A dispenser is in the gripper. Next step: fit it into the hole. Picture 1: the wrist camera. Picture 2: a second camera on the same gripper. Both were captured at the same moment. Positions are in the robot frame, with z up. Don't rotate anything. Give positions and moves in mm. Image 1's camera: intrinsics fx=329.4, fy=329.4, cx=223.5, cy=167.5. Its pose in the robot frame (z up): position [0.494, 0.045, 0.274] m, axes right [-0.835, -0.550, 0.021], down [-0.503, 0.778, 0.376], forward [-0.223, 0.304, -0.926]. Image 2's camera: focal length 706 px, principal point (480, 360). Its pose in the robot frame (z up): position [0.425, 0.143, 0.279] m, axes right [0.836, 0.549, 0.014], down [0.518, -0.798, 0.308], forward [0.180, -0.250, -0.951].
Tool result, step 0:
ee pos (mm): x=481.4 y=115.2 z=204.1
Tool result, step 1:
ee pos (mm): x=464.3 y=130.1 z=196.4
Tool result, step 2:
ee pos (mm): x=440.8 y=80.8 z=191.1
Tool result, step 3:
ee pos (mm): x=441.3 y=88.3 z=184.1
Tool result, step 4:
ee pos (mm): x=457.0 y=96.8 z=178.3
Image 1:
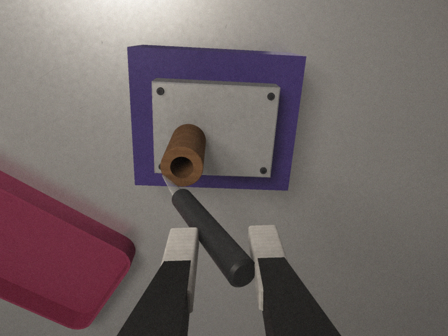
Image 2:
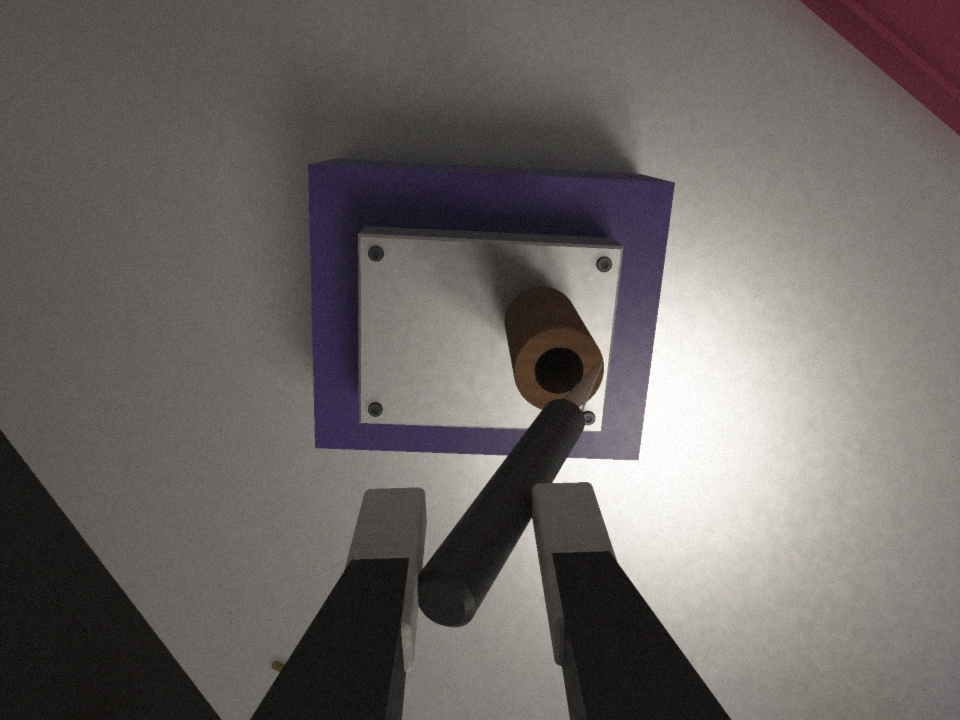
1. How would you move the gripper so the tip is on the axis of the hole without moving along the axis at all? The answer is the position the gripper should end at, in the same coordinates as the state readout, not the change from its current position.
x=450.9 y=89.3 z=178.3
